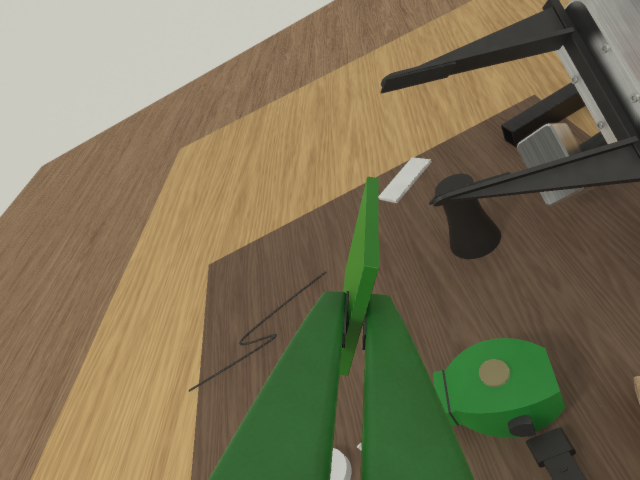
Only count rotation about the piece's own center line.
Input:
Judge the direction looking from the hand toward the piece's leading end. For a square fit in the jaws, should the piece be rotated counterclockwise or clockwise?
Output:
Counterclockwise
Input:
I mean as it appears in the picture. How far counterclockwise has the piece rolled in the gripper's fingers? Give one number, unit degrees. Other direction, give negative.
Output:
-9
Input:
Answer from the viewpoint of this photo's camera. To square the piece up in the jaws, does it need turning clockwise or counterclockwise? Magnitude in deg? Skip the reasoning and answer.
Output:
Counterclockwise, 9°
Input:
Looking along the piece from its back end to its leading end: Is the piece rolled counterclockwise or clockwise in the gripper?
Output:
Clockwise
